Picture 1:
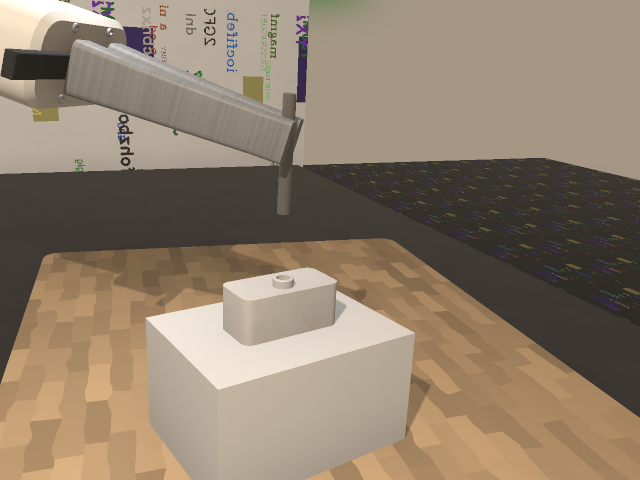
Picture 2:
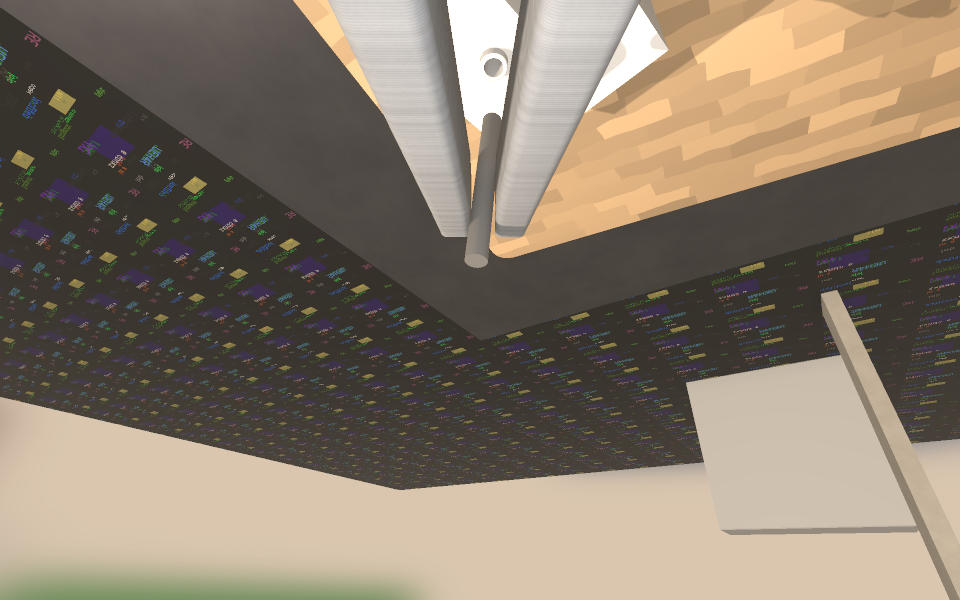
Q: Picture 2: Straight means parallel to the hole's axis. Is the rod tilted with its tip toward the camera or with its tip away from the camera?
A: It's tilted 2.1° with its tip toward the camera.
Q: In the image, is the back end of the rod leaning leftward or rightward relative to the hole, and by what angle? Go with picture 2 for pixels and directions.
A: Leftward, 3.0°
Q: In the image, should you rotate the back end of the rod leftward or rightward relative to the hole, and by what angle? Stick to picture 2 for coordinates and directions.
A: Rightward, 3.0°
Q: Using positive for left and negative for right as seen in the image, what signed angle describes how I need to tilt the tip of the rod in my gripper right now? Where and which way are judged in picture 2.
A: 3.0°
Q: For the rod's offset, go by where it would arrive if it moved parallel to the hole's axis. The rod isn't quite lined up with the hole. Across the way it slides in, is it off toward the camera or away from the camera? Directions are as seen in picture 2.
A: toward
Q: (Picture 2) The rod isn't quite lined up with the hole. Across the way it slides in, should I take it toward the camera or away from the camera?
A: away
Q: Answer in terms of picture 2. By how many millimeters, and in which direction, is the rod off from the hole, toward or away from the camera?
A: 1.2 mm toward the camera
